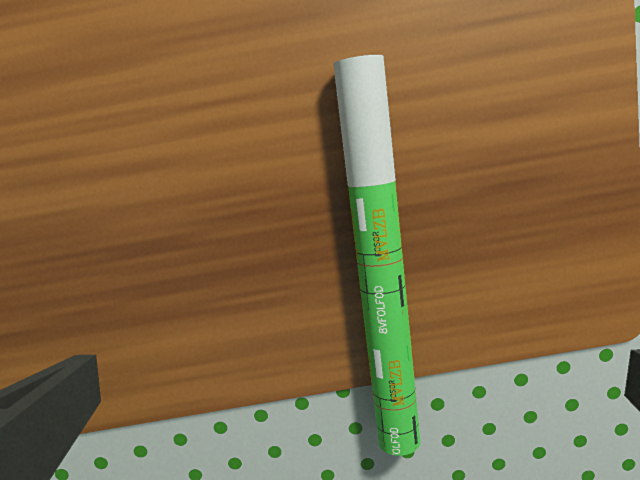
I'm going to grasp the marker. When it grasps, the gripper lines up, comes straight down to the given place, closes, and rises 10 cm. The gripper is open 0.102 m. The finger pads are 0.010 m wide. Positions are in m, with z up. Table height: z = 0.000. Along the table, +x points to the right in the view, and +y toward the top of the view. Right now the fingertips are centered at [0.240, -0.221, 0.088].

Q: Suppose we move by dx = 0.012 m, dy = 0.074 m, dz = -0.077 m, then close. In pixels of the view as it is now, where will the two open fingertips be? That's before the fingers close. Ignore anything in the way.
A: [220, 41] and [543, 42]

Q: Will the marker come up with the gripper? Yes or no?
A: No
